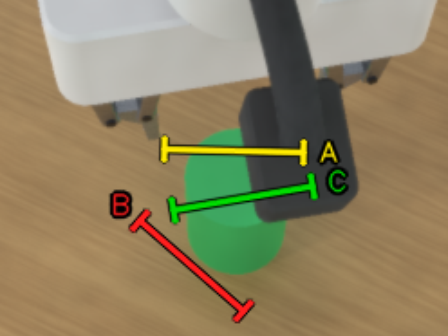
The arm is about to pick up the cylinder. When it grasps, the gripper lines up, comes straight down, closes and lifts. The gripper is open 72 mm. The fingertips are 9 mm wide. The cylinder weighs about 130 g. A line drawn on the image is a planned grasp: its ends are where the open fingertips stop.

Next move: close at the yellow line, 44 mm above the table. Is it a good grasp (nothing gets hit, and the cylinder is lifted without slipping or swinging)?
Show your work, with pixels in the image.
Open fingertips: (164, 149) and (303, 152)
Way in: clear.
The fingers overlap it by 24 mm from their tips.
They only catch its edge, so the first finger pushes it aside.
Answer: No
